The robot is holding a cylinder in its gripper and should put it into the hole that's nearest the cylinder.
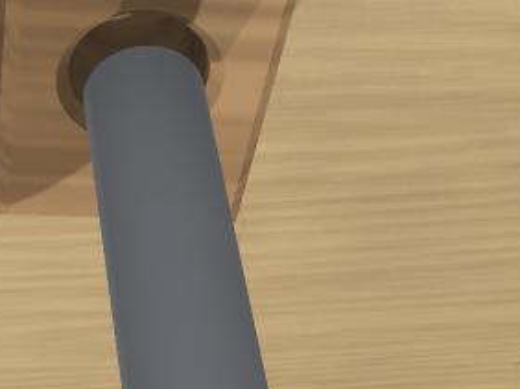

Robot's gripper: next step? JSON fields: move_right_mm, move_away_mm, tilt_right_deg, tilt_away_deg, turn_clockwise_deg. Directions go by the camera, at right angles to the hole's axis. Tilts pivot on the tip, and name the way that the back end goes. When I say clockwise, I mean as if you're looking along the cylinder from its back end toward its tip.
{"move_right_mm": -0.1, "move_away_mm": -0.6, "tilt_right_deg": -1, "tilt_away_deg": 1, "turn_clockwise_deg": 0}
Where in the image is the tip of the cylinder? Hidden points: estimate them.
[142, 85]
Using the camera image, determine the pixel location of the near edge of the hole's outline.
[132, 22]
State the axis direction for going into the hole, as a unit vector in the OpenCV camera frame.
[-0.14, -0.83, 0.55]
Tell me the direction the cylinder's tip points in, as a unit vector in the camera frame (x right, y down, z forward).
[-0.15, -0.82, 0.56]
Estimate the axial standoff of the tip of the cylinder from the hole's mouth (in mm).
0.3
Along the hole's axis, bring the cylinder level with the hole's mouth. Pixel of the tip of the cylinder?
[142, 83]
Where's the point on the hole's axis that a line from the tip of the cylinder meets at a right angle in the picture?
[141, 81]
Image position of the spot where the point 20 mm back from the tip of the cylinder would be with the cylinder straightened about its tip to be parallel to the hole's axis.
[159, 198]
